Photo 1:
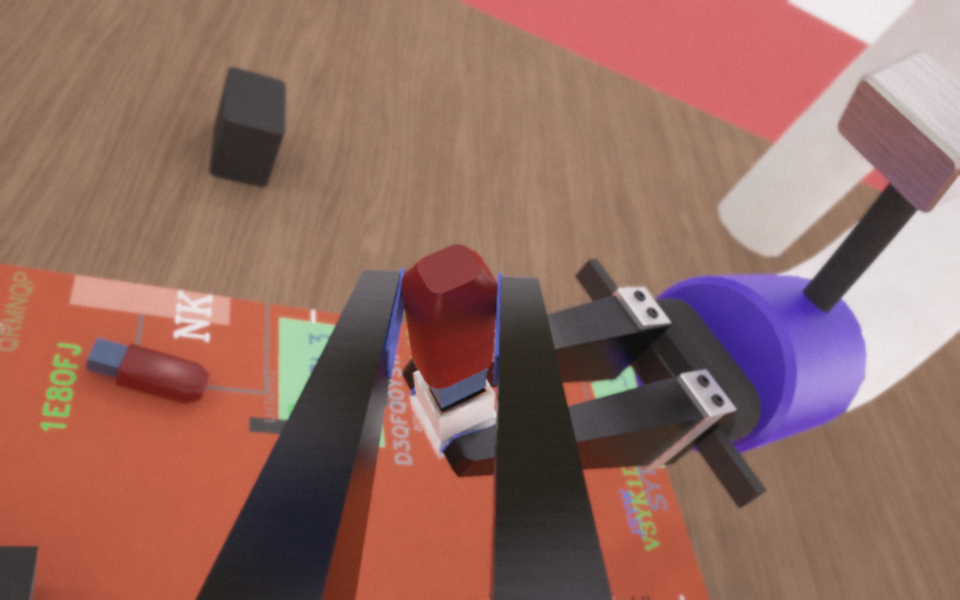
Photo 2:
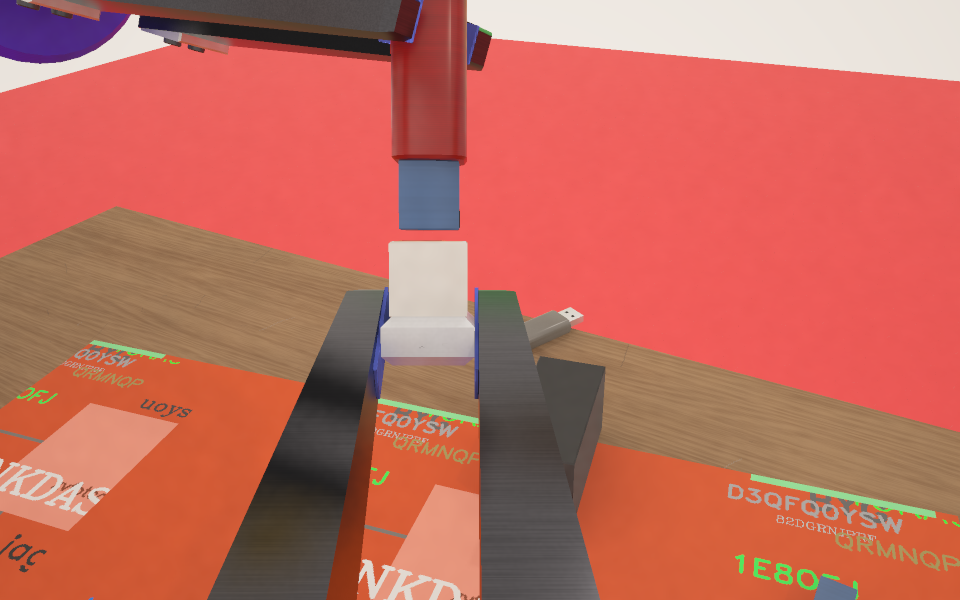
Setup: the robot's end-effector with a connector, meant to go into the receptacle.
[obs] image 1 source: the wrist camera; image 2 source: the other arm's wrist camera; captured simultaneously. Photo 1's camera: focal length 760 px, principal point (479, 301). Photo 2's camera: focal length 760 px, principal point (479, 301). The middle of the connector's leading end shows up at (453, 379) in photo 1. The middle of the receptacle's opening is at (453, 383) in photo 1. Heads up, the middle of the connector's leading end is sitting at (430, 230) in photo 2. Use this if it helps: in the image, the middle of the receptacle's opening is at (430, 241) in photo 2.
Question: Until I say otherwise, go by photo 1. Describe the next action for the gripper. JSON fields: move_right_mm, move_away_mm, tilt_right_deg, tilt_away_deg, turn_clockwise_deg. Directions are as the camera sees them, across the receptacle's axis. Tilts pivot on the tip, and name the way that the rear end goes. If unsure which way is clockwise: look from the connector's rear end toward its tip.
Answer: {"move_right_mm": 0.1, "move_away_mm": 0.0, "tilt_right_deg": 0, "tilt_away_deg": 0, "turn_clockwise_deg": 0}
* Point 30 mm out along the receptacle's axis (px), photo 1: (451, 325)
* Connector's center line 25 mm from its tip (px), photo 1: (451, 331)
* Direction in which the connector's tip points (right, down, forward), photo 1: [-0.01, 0.52, 0.86]
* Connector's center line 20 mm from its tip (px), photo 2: (430, 129)
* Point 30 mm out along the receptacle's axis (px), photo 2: (429, 89)
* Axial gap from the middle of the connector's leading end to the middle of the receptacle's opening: 2.2 mm
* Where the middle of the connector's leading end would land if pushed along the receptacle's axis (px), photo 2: (430, 241)
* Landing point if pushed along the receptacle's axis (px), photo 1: (453, 382)
